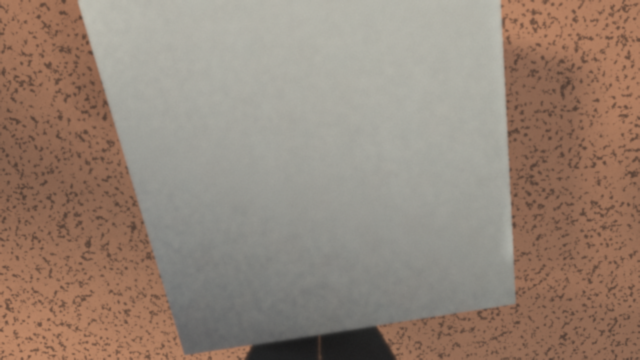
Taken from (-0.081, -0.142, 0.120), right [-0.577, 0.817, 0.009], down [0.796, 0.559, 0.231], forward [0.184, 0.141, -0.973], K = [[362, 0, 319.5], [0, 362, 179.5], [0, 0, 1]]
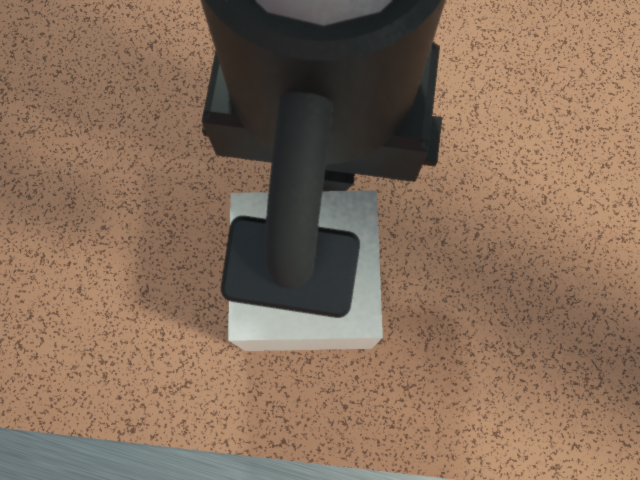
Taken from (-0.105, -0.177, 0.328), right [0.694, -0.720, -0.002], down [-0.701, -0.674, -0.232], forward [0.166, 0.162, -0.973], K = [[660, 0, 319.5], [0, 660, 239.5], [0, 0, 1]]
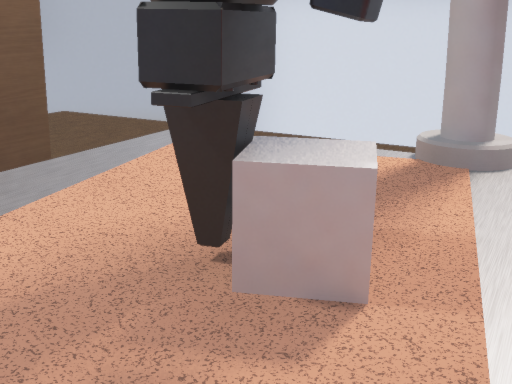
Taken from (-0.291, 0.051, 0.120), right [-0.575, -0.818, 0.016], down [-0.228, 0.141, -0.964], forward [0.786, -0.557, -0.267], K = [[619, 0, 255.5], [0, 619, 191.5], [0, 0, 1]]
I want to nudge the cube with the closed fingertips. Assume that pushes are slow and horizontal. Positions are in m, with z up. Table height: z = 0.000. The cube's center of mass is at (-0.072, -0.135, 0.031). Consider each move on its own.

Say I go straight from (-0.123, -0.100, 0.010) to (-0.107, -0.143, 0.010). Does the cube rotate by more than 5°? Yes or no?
Yes

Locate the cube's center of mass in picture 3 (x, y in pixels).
(307, 212)

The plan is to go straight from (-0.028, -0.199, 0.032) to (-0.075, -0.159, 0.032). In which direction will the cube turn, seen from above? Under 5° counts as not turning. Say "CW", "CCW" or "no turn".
CW

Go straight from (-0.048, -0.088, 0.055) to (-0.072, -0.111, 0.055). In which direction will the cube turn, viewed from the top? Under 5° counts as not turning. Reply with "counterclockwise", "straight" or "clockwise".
counterclockwise

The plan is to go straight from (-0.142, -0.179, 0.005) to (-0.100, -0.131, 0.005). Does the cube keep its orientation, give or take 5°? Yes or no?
No

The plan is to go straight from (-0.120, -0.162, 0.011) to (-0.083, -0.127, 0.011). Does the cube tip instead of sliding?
No.

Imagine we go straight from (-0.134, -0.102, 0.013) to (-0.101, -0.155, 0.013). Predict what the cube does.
It slides, and turns counterclockwise by about 40° (seen from above).
